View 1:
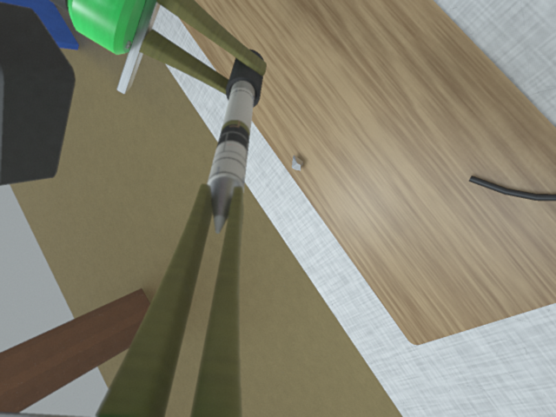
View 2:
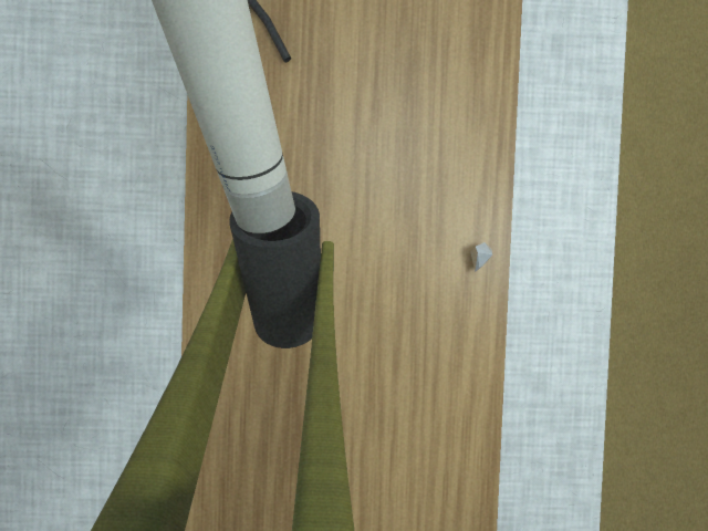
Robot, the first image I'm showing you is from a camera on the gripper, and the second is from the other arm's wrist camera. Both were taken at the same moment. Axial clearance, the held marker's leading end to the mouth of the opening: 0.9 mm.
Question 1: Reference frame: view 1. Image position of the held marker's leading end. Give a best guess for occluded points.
(243, 91)
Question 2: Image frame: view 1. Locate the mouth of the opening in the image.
(243, 94)
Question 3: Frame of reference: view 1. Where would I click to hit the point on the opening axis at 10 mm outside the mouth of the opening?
(241, 102)
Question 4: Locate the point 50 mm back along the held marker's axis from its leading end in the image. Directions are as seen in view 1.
(236, 130)
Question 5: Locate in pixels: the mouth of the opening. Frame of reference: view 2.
(275, 216)
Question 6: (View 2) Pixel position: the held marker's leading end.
(266, 215)
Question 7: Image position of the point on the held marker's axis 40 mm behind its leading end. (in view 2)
(212, 37)
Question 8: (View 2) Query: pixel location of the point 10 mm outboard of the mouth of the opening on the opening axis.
(270, 182)
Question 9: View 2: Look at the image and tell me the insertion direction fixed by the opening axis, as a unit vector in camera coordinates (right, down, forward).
[-0.04, 0.69, 0.72]
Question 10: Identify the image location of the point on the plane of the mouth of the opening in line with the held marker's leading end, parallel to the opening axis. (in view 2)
(266, 218)
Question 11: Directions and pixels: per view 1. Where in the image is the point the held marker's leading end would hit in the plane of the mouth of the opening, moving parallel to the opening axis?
(243, 91)
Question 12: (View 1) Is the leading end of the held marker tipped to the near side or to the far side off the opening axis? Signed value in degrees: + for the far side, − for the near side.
7
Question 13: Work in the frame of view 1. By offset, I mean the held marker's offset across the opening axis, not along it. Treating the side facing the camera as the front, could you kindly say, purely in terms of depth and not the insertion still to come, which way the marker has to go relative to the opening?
Toward the back
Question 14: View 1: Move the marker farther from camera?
Yes
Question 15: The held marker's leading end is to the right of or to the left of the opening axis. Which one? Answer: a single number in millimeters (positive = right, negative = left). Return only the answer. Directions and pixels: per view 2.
-2
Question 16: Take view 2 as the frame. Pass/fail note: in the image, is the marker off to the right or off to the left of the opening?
Off to the left
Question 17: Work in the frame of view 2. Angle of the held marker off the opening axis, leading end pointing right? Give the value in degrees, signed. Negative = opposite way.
7
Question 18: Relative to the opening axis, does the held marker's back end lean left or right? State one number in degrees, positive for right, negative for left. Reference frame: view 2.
-7
